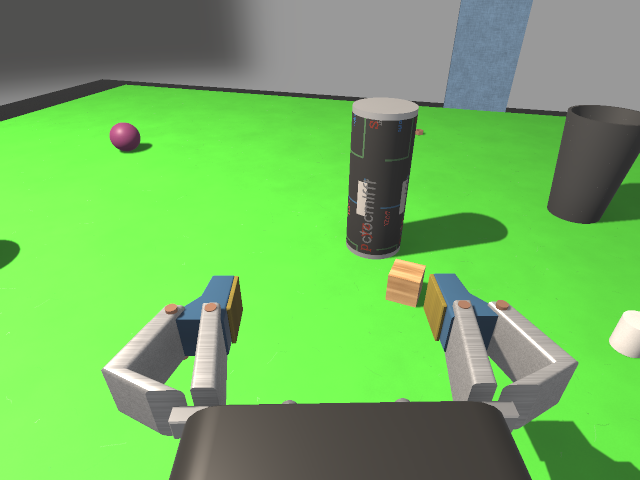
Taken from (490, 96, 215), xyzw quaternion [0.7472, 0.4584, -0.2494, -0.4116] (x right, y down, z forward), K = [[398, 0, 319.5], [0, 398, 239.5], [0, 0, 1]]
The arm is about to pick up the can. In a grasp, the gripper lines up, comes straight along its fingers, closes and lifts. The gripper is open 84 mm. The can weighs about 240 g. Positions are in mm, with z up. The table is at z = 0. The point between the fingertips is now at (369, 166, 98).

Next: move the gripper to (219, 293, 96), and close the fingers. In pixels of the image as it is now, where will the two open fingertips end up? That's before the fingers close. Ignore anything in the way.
(330, 150) and (427, 149)

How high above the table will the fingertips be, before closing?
96 mm

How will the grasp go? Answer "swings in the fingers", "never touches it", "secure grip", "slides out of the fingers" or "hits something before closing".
secure grip

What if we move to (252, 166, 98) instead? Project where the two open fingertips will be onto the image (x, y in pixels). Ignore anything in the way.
(187, 191) and (312, 191)

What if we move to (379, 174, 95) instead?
(264, 304) and (452, 302)
